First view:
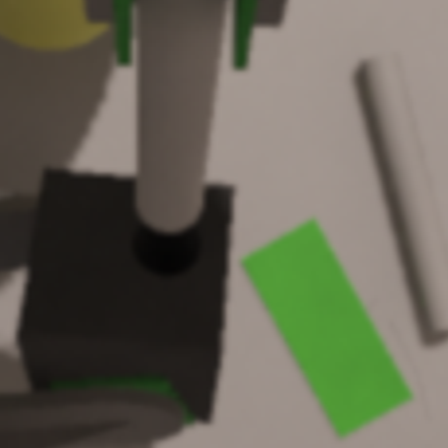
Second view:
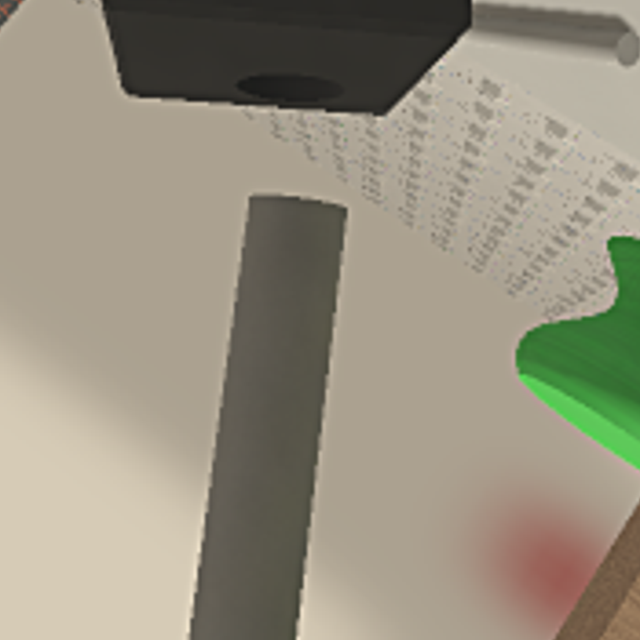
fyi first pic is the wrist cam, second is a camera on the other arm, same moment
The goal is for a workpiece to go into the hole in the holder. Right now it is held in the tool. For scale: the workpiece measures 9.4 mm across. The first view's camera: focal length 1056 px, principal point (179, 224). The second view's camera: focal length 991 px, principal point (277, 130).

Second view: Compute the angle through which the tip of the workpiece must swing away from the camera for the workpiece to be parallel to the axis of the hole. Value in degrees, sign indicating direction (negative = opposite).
1
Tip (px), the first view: (169, 201)
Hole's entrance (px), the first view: (167, 244)
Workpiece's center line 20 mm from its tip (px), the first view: (173, 134)
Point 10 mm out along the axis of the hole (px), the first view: (168, 213)
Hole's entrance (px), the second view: (290, 88)
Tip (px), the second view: (298, 203)
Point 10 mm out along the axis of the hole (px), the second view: (284, 190)
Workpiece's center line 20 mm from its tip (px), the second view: (270, 419)
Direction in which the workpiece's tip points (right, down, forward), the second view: [0.13, -0.97, 0.19]
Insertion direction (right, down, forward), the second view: [0.06, -0.98, 0.20]
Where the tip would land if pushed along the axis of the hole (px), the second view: (304, 89)
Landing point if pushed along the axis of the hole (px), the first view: (168, 236)
